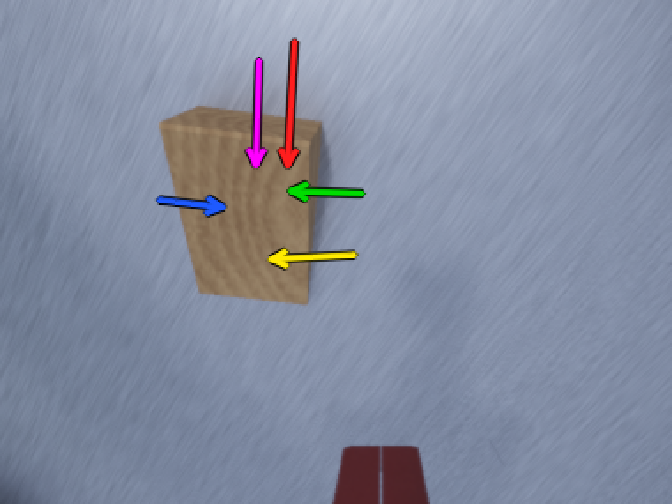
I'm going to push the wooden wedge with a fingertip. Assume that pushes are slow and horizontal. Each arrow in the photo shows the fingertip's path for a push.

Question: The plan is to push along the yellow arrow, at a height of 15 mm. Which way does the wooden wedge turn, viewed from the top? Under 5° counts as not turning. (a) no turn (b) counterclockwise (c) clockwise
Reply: c
